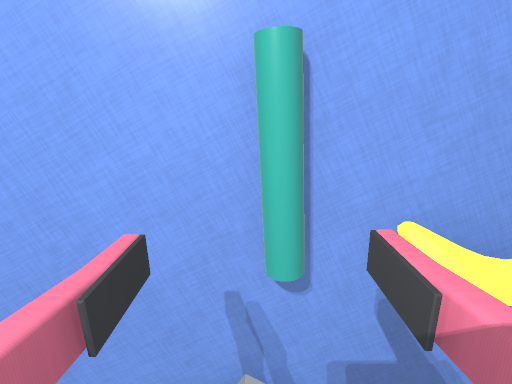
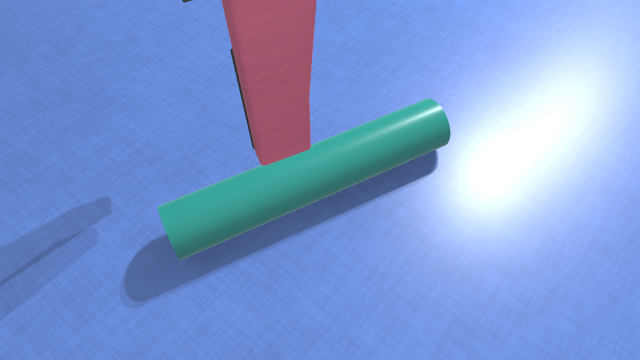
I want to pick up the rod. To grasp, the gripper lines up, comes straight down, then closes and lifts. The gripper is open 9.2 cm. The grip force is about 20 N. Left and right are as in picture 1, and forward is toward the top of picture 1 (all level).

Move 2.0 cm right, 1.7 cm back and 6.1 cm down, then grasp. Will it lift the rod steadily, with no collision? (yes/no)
no
